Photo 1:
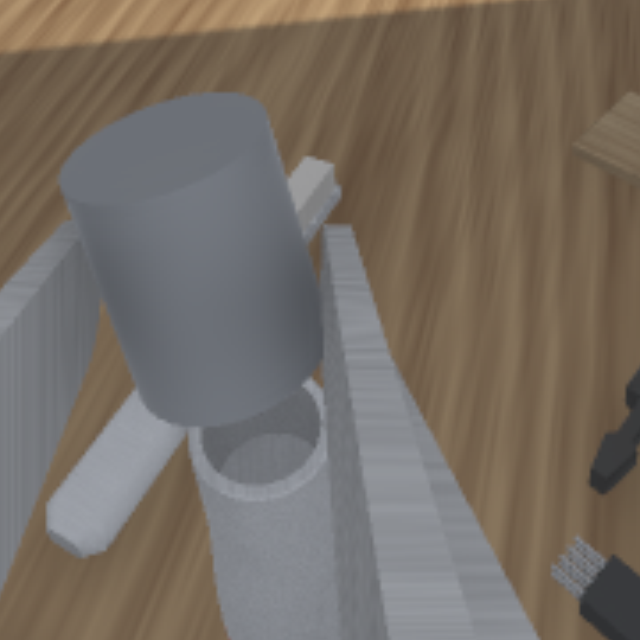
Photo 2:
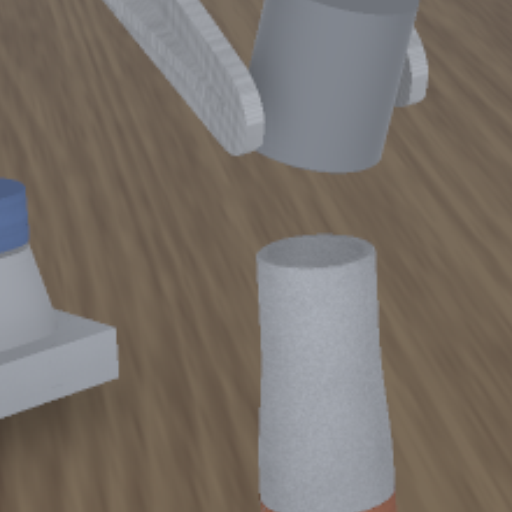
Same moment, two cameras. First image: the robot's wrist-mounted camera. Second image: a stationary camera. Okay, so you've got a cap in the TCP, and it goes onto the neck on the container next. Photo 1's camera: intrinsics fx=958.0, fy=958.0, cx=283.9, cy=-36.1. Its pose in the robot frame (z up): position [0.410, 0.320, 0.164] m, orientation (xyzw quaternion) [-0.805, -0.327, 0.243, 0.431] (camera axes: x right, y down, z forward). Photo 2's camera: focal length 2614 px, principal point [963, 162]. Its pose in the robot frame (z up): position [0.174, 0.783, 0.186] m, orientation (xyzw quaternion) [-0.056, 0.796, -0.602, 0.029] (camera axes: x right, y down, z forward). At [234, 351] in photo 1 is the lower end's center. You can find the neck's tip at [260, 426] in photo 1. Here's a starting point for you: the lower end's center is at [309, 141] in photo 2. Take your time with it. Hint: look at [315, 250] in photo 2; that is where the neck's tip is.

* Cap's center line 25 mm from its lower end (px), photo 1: [175, 179]
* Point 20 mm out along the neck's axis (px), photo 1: [241, 330]
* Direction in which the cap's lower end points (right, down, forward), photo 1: [0.26, 0.93, 0.27]
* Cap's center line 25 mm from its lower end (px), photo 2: [340, 10]
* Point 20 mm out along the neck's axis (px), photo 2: [310, 141]
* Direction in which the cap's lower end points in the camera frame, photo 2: [-0.30, 0.89, 0.34]
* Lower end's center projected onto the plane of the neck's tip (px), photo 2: [314, 246]
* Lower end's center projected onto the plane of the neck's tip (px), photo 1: [253, 443]

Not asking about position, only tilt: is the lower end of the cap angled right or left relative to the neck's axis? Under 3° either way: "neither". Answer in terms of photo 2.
Left

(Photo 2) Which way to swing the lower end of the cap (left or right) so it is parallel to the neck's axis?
Right

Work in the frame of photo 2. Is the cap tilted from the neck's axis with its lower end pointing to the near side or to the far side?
Far side

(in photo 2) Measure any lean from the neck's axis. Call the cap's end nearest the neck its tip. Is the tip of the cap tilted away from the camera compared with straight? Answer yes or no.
yes

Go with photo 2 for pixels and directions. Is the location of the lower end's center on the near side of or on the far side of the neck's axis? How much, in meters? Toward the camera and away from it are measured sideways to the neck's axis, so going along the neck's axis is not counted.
Far side, 0.003 m
